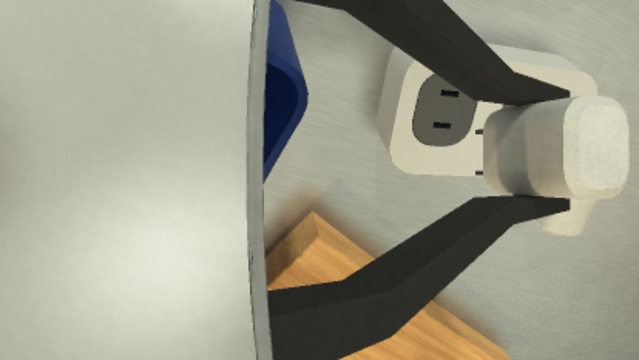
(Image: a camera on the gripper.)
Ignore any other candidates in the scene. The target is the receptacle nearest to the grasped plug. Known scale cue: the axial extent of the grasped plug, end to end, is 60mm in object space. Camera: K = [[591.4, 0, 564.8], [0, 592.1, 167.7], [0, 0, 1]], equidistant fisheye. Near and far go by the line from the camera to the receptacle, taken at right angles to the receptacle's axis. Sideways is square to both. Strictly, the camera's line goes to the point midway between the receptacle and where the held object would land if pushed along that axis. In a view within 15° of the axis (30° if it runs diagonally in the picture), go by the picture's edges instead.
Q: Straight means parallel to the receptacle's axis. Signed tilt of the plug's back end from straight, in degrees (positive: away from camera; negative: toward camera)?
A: -18.4°
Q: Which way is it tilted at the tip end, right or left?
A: left
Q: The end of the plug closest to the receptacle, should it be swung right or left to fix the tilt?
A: It should be swung right.
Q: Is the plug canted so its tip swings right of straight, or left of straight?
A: Left
